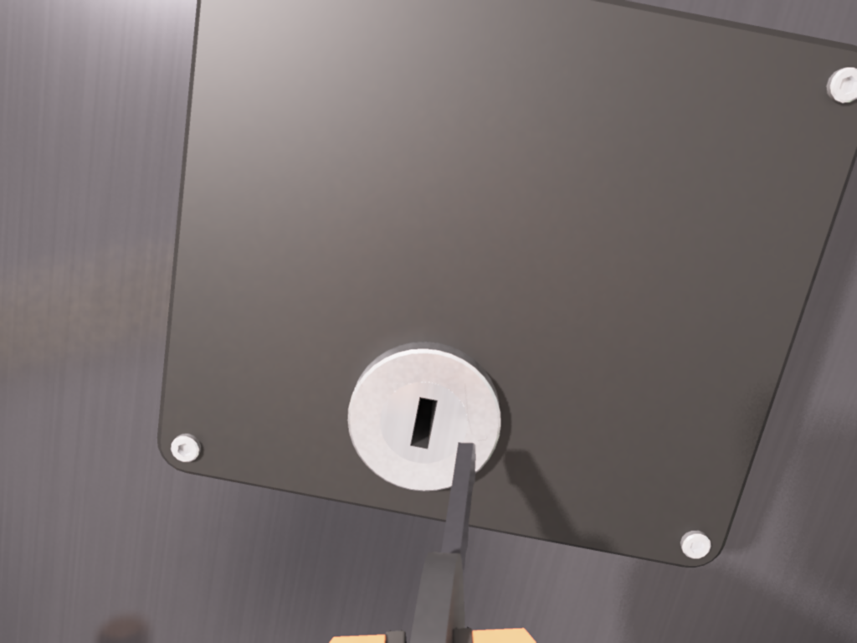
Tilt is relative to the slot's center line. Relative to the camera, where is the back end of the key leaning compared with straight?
Away from the camera
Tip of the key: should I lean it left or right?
Left.
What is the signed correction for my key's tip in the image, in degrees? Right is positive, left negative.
-4.4°
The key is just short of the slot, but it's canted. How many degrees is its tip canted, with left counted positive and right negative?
-4.4°
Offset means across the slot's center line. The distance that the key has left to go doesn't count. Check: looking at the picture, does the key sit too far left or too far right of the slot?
Too far right
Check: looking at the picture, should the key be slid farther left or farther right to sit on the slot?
Farther left
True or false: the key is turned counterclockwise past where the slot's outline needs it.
True
